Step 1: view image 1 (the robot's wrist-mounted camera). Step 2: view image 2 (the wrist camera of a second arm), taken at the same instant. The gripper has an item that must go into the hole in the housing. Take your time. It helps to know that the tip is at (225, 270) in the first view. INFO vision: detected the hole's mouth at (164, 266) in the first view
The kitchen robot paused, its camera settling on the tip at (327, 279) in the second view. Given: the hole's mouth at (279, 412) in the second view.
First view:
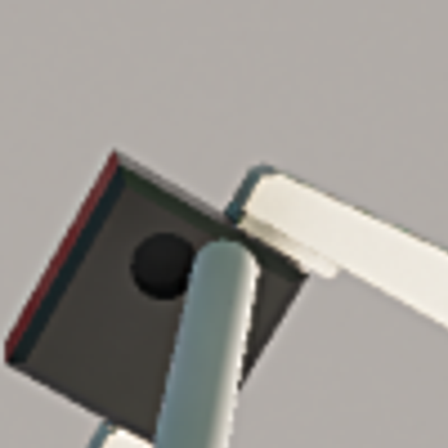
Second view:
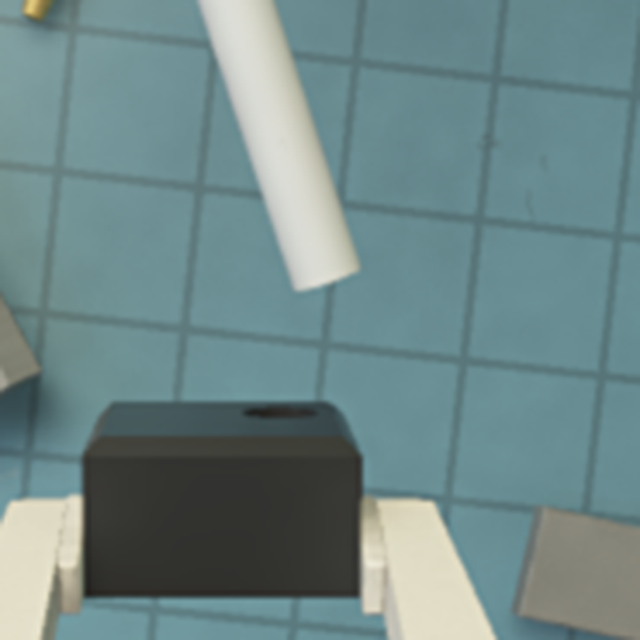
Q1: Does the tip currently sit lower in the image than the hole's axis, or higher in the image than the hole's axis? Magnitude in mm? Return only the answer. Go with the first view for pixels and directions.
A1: 2.0 mm higher
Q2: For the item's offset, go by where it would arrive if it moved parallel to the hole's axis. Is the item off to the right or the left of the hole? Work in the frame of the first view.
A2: It's off to the right.
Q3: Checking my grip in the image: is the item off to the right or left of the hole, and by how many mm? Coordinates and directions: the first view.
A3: Right, 5.8 mm
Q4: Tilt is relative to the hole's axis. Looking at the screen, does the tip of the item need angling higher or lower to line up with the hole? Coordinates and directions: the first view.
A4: Lower
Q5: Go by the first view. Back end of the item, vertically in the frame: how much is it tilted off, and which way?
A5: 16°, down
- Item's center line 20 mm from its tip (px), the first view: (208, 354)
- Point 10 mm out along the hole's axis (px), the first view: (170, 281)
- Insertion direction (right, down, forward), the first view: [-0.06, -0.36, 0.93]
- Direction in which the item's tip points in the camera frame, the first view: [0.12, -0.60, 0.79]
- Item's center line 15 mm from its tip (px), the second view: (280, 136)
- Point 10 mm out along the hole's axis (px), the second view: (280, 318)
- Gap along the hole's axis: 14.4 mm
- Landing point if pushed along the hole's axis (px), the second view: (325, 418)
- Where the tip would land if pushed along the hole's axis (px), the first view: (213, 248)
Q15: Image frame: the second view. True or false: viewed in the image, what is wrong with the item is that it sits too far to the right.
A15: True
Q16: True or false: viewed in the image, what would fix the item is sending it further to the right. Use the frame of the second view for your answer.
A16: False
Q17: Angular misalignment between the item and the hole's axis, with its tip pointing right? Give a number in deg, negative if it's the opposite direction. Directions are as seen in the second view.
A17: 19
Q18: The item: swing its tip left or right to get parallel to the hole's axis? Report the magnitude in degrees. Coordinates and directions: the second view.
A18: 19 degrees left
